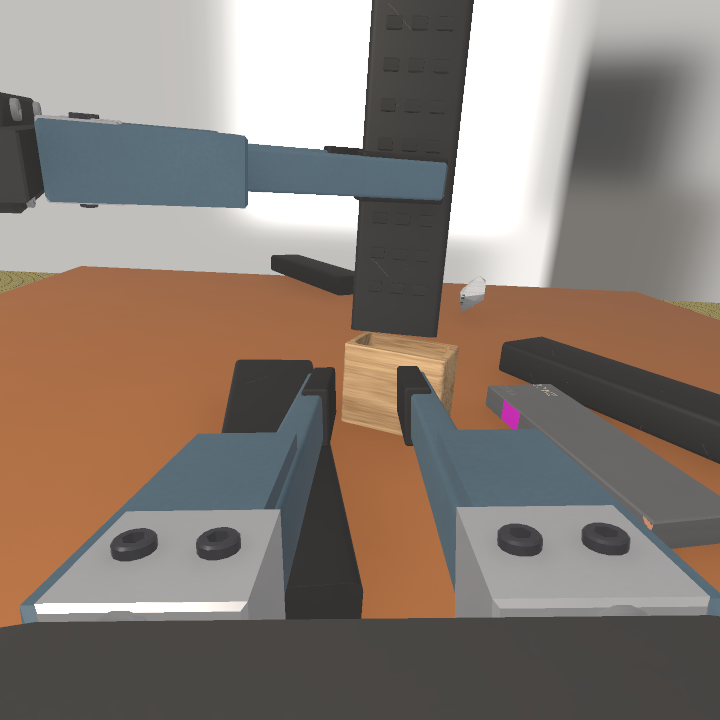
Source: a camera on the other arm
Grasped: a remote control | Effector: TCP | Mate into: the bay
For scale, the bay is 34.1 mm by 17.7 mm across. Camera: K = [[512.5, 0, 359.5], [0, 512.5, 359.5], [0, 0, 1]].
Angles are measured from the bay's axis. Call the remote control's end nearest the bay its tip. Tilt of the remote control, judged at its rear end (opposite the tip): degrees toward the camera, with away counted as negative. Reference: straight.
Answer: -3°
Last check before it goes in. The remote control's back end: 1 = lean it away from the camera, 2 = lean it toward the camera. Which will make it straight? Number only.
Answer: 2
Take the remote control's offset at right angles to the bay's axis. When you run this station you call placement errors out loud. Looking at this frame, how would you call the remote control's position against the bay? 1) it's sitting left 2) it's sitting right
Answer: 1
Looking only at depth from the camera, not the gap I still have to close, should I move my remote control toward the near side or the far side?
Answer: Toward the near side.
